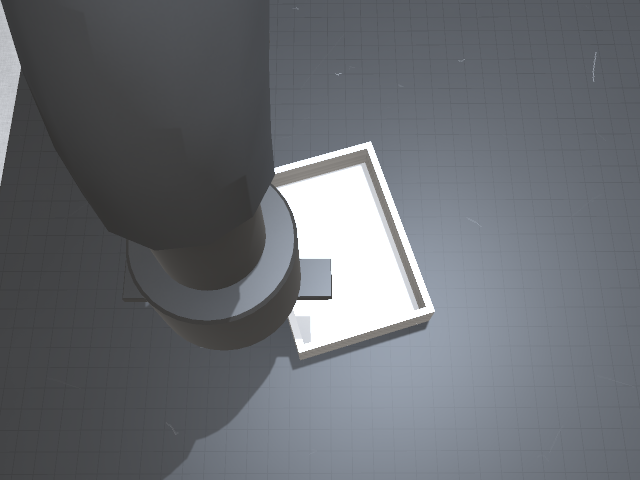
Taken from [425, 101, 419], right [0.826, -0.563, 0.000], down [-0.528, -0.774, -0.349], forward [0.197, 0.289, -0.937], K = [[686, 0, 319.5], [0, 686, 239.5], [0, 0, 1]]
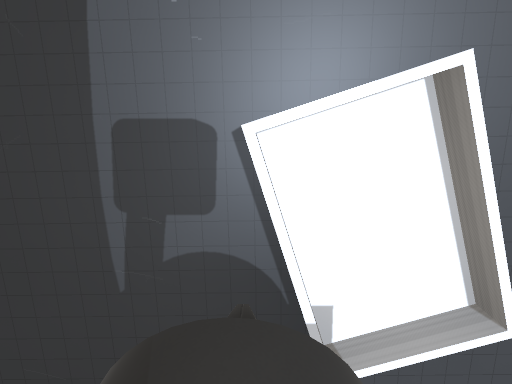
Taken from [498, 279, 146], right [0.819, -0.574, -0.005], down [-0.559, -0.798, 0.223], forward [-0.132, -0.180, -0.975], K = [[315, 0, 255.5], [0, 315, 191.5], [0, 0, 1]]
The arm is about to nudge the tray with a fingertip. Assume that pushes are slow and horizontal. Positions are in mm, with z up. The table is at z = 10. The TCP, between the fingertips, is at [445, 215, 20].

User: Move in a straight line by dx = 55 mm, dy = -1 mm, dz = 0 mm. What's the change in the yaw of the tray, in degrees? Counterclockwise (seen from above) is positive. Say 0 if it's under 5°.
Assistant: 0

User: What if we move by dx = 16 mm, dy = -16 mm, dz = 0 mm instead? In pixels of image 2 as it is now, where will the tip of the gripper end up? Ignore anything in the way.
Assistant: [292, 317]
